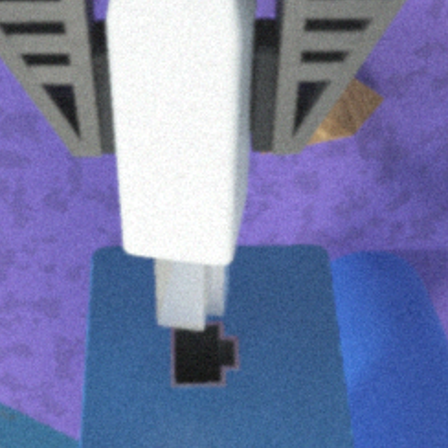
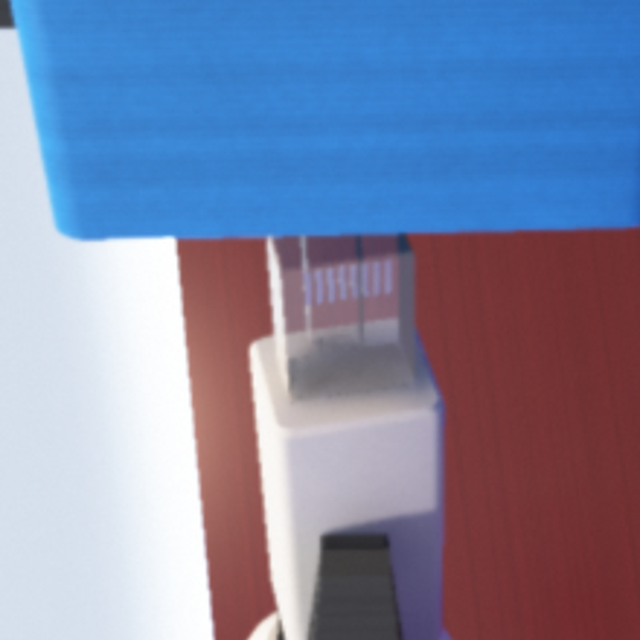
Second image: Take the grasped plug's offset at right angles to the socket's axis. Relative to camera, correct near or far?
Far

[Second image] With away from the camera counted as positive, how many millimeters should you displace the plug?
1 mm
